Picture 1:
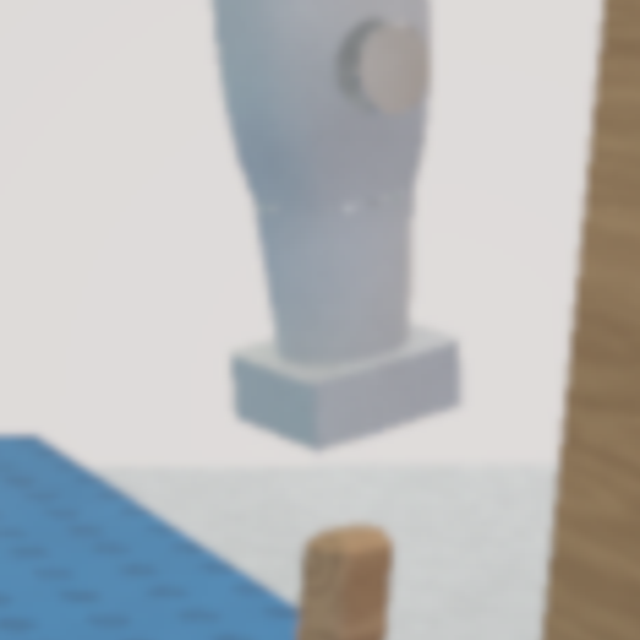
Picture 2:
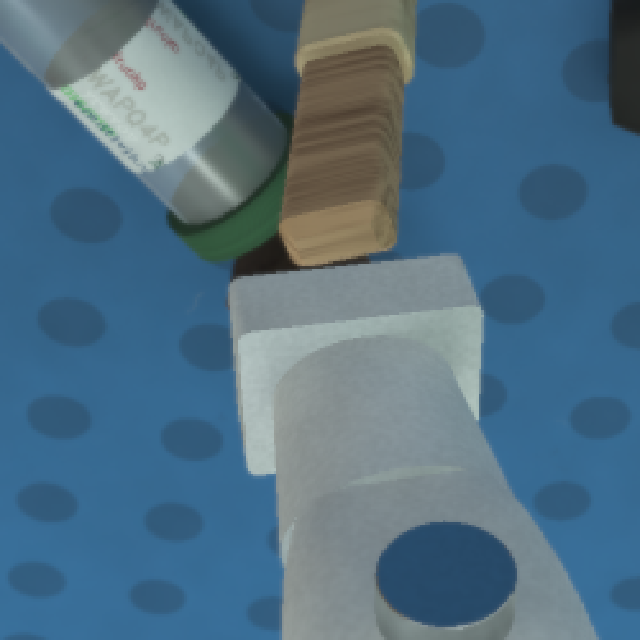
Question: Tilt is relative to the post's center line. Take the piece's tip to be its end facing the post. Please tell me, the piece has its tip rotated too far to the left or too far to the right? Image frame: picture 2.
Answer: Too far to the left.
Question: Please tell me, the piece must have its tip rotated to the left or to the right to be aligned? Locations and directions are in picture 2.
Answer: To the right.
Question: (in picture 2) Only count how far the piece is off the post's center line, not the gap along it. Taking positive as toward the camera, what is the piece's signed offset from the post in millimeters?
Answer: +1 mm
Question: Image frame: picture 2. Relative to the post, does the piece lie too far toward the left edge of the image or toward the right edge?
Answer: It lies too far toward the right edge.
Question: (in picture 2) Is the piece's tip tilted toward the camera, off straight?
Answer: No.
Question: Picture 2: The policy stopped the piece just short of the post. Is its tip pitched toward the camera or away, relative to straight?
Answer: Its tip is pitched away from the camera.
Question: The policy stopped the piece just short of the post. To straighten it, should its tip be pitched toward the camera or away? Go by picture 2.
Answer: Its tip should be pitched toward the camera.
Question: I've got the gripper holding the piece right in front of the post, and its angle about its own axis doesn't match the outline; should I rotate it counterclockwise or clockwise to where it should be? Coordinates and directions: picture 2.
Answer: Rotate it 18° counterclockwise.
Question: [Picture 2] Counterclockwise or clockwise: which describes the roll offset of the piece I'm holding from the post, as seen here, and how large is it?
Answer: Clockwise, 18°.
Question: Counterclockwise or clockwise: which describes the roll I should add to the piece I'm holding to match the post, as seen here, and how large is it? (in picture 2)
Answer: Counterclockwise, 18°.
